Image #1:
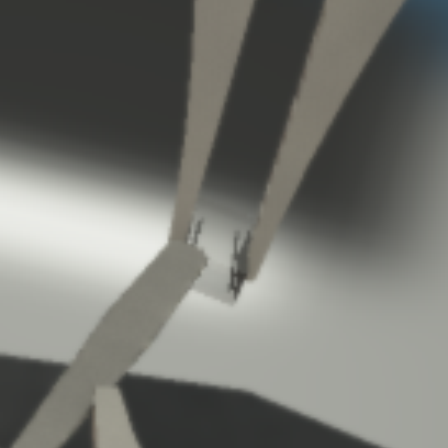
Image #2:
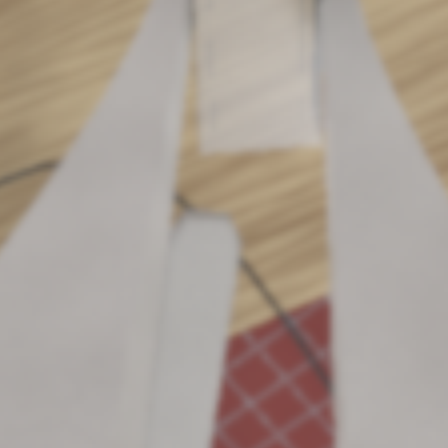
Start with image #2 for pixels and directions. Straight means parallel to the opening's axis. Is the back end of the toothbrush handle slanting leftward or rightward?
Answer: It slants leftward.
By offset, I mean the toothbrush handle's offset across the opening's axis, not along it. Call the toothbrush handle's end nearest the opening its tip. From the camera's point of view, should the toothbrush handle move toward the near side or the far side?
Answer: Toward the far side.
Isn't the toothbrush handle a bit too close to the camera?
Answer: Yes
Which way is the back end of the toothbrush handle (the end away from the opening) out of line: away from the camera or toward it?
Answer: Toward it
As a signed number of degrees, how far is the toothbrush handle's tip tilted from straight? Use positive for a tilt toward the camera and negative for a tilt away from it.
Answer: -2.0°
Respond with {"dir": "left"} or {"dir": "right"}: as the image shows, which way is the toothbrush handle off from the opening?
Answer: {"dir": "left"}
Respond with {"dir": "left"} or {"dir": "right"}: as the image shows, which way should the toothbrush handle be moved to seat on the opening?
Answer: {"dir": "right"}
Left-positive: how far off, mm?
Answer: 6.4 mm
